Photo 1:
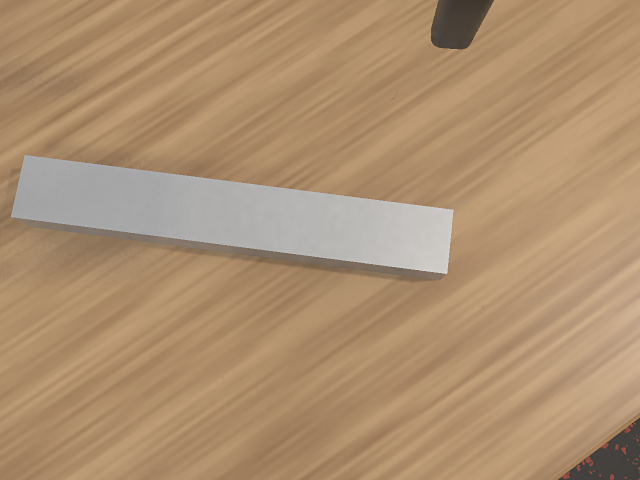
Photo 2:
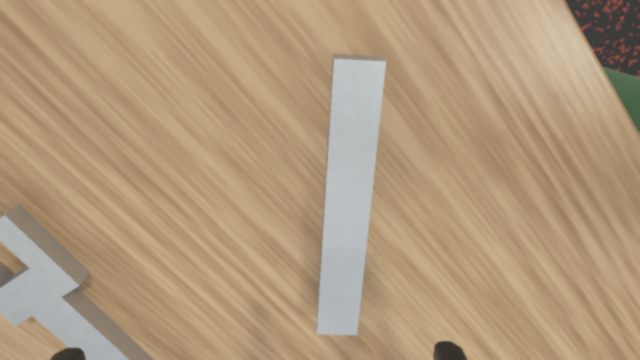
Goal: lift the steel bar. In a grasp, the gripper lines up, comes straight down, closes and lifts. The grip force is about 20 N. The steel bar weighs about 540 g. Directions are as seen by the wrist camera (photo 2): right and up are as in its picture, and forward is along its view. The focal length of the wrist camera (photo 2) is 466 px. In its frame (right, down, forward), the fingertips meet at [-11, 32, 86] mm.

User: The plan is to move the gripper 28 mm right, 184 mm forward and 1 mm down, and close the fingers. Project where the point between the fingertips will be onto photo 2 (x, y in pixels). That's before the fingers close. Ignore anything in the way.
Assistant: [349, 236]

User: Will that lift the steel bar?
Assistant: Yes

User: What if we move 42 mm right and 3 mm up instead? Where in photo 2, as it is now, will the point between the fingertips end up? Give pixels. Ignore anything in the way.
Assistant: [488, 339]

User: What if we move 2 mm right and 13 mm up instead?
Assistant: [272, 283]

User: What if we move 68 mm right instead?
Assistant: [628, 354]

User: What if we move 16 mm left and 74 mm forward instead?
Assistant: [240, 273]

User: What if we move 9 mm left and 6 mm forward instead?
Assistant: [219, 345]

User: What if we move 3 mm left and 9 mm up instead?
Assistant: [241, 305]
